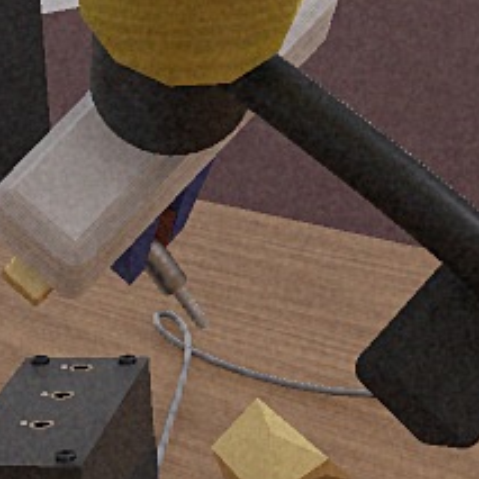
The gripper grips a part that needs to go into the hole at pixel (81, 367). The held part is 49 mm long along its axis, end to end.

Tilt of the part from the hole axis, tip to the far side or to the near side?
far side
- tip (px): (204, 326)
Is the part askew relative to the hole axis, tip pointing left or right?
right
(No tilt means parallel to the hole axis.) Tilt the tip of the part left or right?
Left
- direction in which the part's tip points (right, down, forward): [0.53, 0.64, 0.56]
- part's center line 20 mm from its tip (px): (170, 279)
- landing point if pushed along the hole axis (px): (204, 338)
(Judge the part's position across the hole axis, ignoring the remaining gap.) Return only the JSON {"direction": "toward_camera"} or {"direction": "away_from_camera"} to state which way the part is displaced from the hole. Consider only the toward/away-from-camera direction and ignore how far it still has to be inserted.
{"direction": "away_from_camera"}
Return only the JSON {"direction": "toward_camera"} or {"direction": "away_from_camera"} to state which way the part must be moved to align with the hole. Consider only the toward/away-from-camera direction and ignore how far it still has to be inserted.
{"direction": "toward_camera"}
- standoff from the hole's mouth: 4.0 mm
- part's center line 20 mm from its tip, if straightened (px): (200, 261)
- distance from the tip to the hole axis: 42.8 mm
